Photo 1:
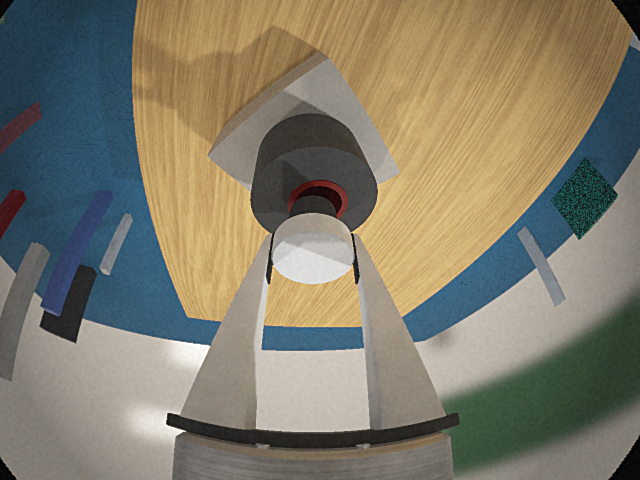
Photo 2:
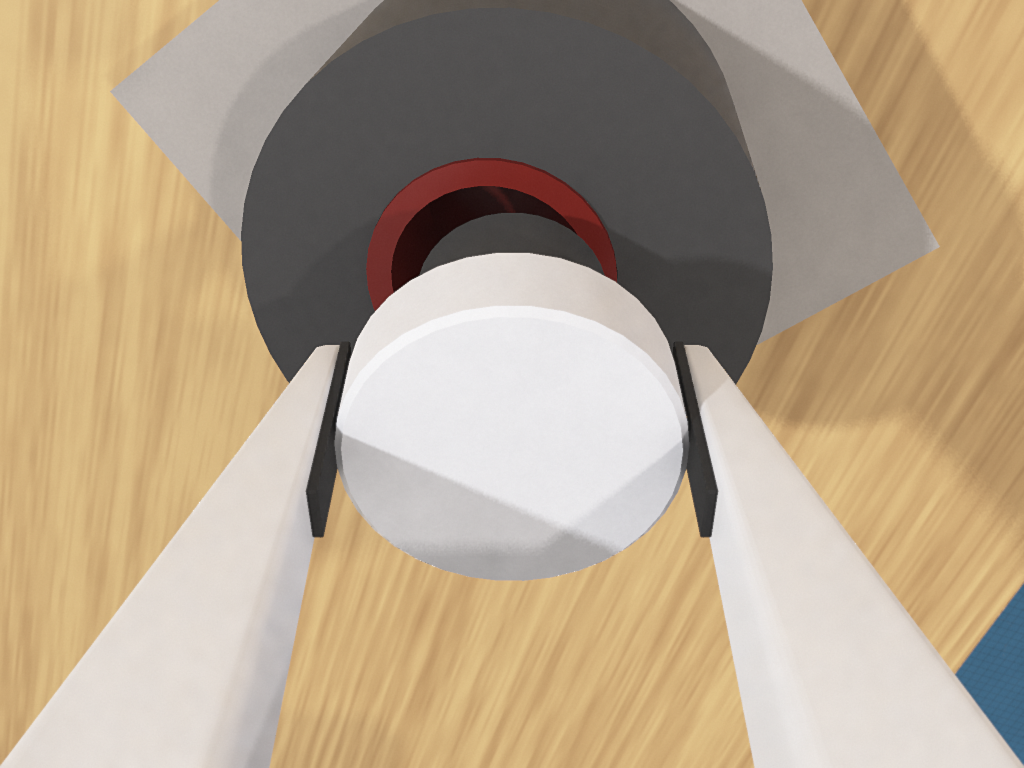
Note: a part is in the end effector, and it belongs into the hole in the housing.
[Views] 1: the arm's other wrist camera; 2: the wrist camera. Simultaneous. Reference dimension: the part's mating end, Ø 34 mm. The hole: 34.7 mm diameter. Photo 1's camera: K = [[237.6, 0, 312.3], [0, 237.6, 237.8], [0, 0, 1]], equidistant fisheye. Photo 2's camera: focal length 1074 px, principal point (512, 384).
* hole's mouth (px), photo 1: (317, 205)
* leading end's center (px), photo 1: (312, 214)
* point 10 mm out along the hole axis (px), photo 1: (319, 215)
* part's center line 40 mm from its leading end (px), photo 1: (312, 259)
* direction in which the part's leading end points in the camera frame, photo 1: [0.00, -0.72, 0.70]
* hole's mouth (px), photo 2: (490, 281)
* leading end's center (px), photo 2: (512, 298)
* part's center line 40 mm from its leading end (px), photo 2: (512, 452)
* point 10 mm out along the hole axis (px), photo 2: (484, 307)
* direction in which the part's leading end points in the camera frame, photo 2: [0.00, -0.58, 0.81]
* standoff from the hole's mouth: 7.9 mm
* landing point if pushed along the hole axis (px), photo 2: (515, 278)
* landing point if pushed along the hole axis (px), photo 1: (311, 206)
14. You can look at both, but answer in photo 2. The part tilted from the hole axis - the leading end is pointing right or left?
left
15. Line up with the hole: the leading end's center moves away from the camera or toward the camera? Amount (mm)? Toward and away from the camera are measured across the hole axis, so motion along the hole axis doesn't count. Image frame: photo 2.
away, 1.6 mm
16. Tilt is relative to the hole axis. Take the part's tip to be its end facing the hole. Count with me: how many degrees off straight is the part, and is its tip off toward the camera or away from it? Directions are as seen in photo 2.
4 degrees, toward the camera.
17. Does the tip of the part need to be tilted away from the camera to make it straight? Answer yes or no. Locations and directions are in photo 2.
yes
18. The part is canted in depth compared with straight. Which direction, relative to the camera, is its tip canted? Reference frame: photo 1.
Away from the camera
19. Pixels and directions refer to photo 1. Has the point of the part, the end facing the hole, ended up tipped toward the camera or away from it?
Away from it
